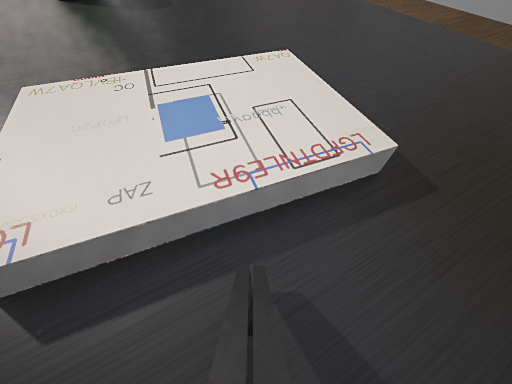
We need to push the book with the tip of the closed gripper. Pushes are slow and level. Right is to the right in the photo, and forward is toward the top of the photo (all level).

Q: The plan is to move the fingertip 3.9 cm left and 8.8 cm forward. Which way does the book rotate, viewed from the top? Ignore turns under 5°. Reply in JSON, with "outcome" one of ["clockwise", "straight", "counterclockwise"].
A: {"outcome": "straight"}
